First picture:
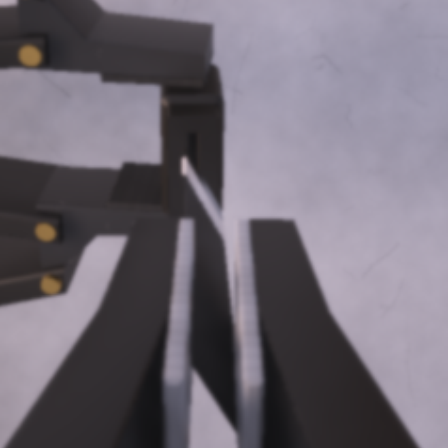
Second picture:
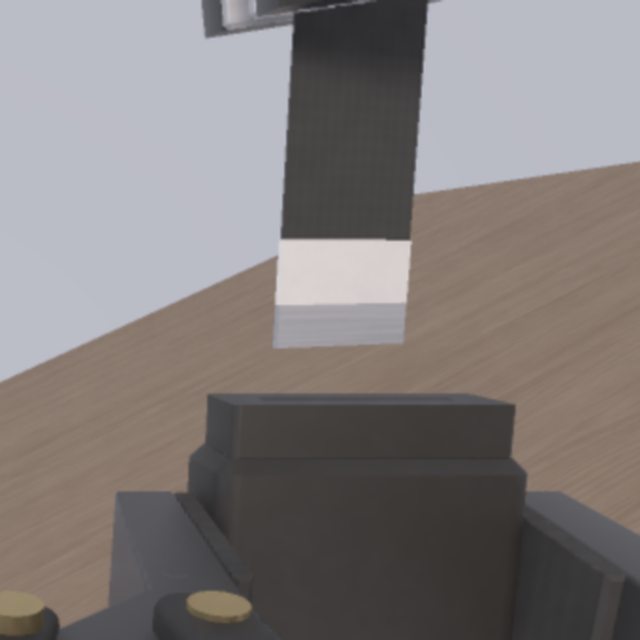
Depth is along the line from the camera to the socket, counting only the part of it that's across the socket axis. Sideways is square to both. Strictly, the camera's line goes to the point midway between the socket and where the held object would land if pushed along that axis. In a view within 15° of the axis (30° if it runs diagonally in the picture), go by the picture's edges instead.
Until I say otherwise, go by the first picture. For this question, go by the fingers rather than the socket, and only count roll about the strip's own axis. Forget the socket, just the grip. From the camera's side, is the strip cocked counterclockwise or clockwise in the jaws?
counterclockwise
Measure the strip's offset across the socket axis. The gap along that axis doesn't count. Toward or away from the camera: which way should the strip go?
Away from the camera
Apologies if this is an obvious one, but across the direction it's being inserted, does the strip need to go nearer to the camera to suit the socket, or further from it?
further
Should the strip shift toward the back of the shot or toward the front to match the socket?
Toward the back
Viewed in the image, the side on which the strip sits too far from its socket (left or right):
Right
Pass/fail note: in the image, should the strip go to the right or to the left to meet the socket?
To the left
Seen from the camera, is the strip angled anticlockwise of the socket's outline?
Yes
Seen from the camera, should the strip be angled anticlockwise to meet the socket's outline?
No
